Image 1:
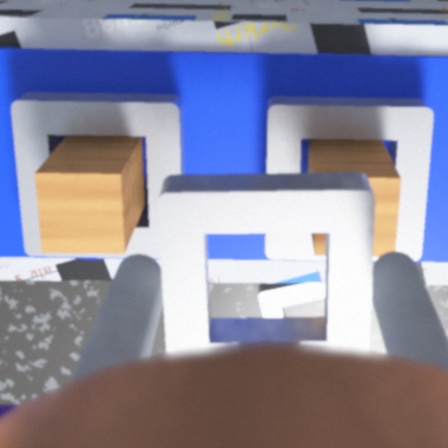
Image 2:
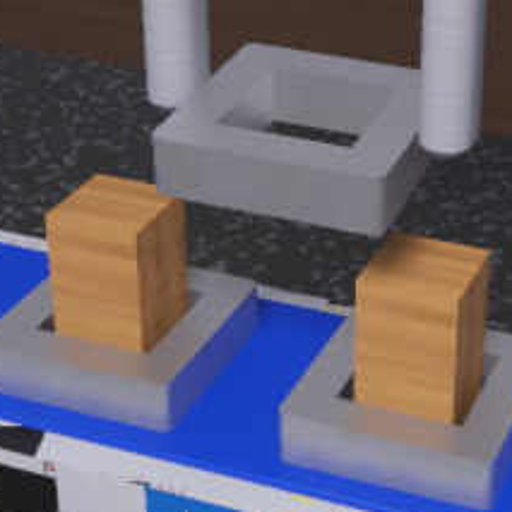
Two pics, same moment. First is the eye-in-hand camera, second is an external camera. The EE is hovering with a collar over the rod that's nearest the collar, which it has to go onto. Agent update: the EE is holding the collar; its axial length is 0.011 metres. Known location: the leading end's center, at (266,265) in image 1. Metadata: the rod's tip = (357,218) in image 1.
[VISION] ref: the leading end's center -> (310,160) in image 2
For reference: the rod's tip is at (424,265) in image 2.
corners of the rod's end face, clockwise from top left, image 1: (316,177), (401,178), (395,257), (313,256)
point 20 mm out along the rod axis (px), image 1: (366,249)
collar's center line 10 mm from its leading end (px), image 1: (267,286)
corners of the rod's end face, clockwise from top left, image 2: (393,231), (490,250), (458,300), (356,279)
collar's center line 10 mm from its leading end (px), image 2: (310,111)
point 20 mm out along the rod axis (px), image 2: (428,168)
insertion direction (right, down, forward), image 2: [-0.04, 0.90, 0.44]
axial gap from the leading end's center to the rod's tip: 19.5 mm
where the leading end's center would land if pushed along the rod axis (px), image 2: (310,253)
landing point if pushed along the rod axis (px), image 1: (266,233)
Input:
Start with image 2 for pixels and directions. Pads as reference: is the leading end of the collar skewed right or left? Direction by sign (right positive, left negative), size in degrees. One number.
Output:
-1
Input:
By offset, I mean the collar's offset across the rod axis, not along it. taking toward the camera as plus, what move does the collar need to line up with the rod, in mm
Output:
+3.5 mm
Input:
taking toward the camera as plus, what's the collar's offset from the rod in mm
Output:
-3.5 mm
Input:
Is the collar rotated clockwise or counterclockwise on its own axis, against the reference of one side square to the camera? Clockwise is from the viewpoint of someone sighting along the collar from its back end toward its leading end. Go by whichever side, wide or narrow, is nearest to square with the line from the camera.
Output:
clockwise
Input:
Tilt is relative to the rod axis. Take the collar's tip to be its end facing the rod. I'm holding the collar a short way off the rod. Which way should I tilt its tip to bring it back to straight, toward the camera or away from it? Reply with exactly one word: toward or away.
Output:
toward
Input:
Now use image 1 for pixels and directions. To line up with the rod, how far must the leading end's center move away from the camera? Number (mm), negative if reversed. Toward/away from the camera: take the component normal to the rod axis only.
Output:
-0.4
